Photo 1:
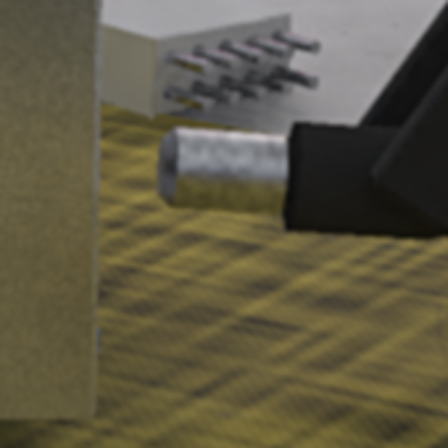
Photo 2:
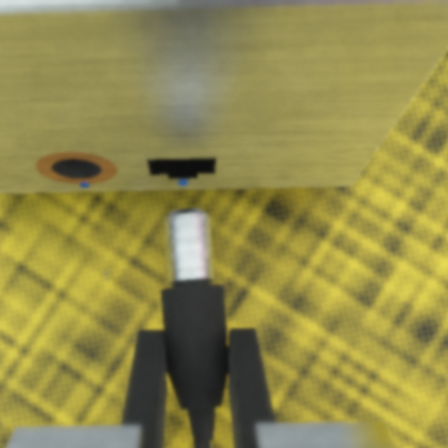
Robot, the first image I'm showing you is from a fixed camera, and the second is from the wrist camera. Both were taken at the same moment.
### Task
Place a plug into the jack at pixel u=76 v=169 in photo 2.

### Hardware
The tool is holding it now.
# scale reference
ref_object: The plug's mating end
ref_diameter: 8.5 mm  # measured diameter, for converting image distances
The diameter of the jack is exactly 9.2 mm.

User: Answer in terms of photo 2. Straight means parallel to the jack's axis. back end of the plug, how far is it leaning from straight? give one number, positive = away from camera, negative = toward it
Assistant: +4°
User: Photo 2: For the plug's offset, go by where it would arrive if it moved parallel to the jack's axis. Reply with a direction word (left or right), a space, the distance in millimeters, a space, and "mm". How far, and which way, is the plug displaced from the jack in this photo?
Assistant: right 20 mm
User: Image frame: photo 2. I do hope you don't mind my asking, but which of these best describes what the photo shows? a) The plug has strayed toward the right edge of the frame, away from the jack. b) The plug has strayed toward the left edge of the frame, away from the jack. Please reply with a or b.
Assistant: a
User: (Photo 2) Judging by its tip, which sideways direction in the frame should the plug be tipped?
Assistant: Right
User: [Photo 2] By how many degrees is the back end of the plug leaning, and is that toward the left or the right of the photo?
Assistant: 4°, toward the right.
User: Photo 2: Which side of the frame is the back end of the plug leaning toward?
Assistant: Right
